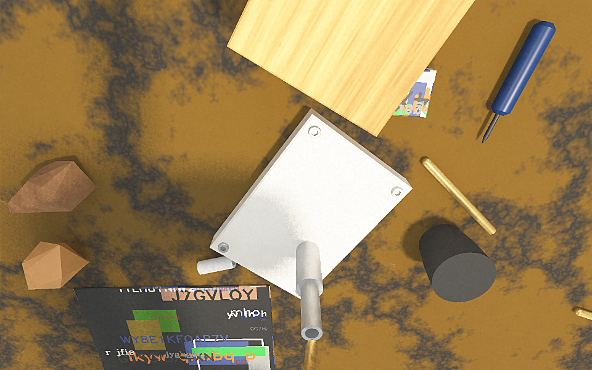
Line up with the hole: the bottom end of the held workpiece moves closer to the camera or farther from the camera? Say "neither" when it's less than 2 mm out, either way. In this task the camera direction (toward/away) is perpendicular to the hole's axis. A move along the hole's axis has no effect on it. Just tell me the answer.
neither

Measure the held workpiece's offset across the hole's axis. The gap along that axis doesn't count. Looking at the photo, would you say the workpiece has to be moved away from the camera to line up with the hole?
Yes

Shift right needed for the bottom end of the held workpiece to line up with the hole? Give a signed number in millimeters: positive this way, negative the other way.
-0.2

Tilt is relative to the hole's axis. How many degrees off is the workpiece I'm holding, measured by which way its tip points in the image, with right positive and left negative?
9°

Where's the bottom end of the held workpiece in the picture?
(312, 341)

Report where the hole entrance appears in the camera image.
(311, 333)

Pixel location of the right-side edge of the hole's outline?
(318, 333)

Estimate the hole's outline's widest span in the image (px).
14 px

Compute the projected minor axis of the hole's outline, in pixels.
10 px

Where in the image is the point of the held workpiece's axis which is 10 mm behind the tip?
(309, 364)

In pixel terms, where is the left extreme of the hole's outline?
(304, 333)

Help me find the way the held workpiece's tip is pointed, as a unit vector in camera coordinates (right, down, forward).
[0.16, -0.44, 0.89]

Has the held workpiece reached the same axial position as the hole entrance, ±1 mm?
No

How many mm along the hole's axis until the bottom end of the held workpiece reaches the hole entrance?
4.4 mm

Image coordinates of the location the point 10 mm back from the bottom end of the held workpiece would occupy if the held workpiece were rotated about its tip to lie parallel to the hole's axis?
(314, 364)

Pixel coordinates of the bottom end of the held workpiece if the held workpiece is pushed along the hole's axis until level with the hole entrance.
(312, 331)
